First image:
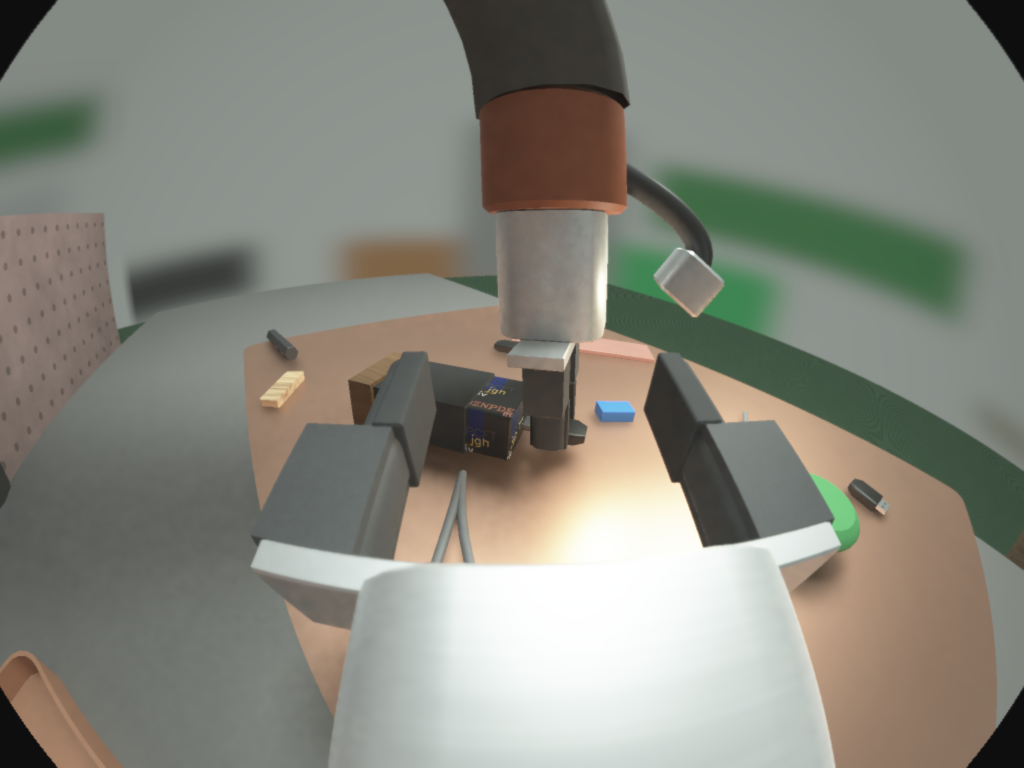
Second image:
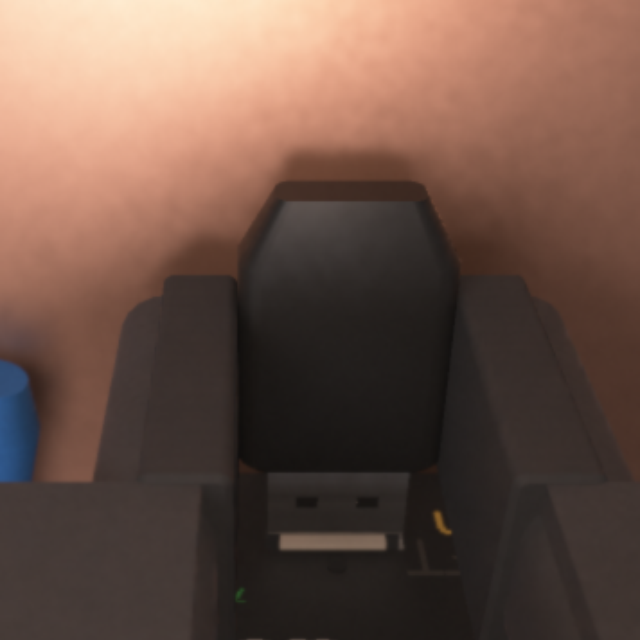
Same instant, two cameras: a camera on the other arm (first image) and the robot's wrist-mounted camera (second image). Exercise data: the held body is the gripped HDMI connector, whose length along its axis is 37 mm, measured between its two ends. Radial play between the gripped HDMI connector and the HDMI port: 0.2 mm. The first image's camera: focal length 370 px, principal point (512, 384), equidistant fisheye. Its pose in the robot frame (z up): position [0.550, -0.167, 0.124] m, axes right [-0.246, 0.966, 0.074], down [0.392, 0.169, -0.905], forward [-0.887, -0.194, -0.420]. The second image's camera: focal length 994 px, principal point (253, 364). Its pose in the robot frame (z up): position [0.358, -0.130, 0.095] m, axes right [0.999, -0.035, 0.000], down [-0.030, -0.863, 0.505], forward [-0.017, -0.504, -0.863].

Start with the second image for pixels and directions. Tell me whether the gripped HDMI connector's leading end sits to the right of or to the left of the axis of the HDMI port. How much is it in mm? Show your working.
Leading end at (333, 521), HDMI port at (333, 533)
Gap along the axis ≈ 1.6 mm
Pushed straight in, it lands at (333, 533)
Its miss has a component of 0.0 px to the right
Scale that way ≈ 9.46 px/mm
Offset = 0.0 / 9.46 = 0.0 mm
=> 0.0 mm
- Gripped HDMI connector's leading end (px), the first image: (524, 422)
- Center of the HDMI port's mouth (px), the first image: (522, 421)
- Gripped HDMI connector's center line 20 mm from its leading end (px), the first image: (557, 429)
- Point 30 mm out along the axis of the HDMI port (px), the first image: (572, 431)
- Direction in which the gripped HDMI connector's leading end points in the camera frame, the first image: [-0.96, -0.18, 0.22]
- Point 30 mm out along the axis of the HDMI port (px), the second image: (346, 276)
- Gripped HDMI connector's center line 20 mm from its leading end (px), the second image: (342, 356)
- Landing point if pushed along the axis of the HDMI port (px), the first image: (522, 421)
